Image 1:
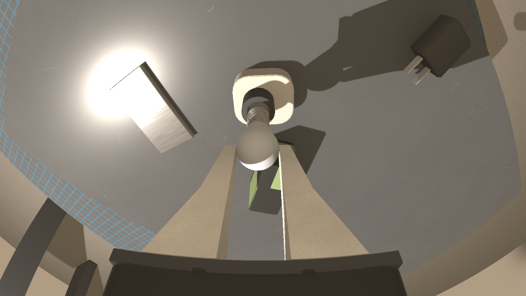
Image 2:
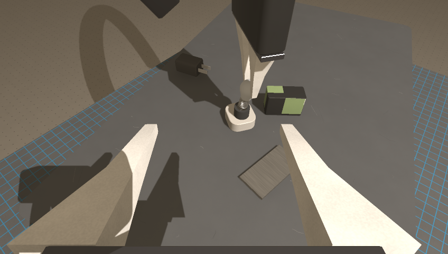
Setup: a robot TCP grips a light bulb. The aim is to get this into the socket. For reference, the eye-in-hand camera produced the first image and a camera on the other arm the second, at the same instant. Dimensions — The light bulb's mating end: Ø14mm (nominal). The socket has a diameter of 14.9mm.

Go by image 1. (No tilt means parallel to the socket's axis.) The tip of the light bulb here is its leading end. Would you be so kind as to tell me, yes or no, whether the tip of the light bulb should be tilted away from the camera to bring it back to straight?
Yes
